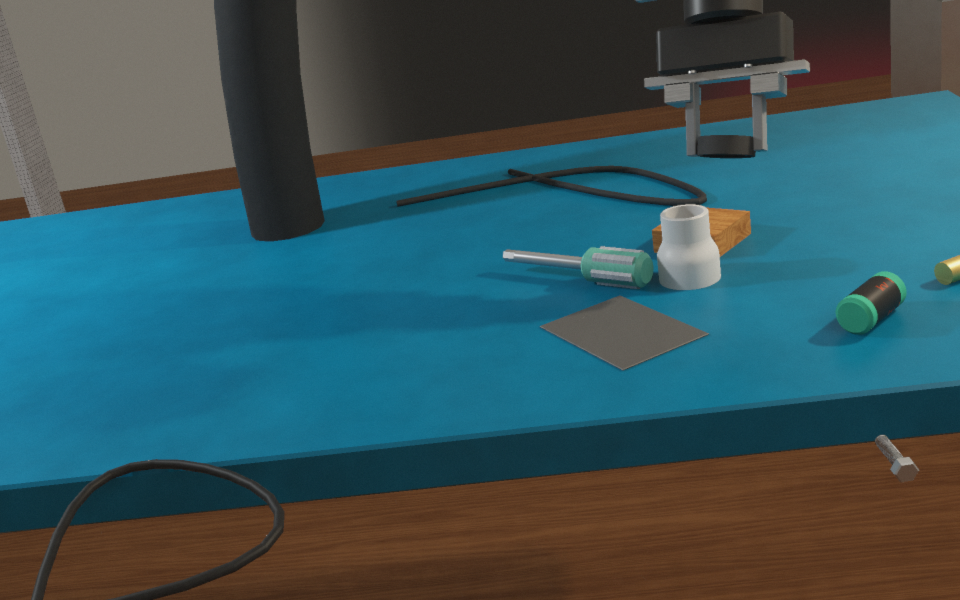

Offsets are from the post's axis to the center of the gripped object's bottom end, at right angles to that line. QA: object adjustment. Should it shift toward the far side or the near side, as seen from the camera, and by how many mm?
Far side, 6.1 mm
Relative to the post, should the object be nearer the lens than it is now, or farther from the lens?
Farther
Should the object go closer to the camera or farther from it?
Farther
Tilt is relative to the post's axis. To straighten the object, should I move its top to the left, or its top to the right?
Top to the left
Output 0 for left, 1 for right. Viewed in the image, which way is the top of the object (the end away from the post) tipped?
1
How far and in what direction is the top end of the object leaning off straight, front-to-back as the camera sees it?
20° away from the camera
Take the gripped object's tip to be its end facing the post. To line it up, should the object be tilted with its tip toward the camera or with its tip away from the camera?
Tilt it 20° with its tip away from the camera.
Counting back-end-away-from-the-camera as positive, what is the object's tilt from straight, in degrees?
20 degrees
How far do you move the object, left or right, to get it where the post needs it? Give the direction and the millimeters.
28.3 mm left
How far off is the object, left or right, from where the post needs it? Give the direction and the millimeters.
28.3 mm right
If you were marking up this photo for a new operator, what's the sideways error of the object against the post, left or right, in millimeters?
Right, 28.3 mm
